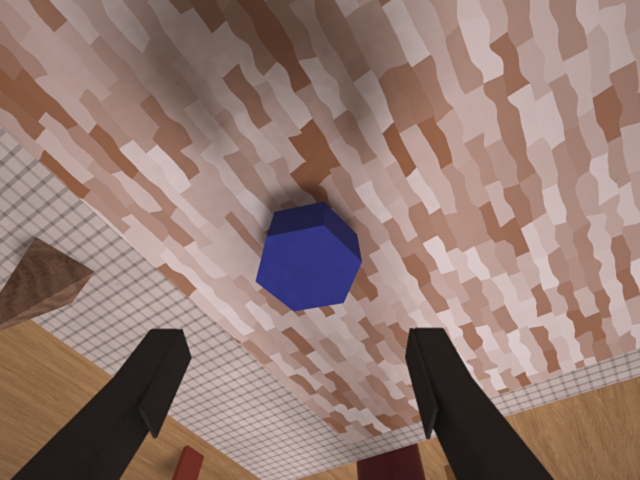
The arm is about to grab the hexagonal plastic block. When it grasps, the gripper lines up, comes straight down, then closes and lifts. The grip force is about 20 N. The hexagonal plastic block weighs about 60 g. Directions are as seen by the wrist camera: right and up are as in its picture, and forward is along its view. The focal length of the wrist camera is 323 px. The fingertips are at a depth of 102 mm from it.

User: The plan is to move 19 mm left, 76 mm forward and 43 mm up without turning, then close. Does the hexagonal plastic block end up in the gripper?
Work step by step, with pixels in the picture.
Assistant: Open fingertips: (210, 222) and (335, 220)
Their height above the table: 13 mm
Way in: a finger hits the hexagonal plastic block at (336, 237).
Answer: No.

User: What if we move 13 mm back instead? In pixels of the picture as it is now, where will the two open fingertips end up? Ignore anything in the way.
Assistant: (168, 358) and (419, 357)

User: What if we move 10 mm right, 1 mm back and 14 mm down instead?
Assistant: (217, 389) and (440, 389)
